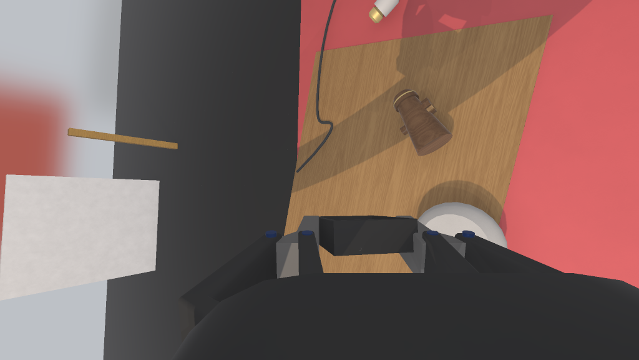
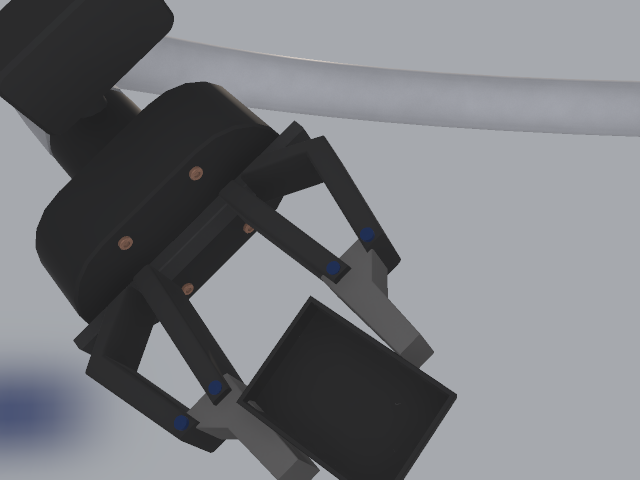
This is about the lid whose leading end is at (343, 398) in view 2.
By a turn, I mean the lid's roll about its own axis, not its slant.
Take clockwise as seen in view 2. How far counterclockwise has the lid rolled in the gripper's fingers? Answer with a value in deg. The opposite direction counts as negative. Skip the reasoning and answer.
+10

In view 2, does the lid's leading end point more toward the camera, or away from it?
Toward

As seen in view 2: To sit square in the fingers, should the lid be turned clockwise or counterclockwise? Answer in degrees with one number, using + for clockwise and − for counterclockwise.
+10

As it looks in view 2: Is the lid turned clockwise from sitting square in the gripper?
No

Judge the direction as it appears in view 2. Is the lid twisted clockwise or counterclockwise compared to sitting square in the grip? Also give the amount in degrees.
Counterclockwise, 10°
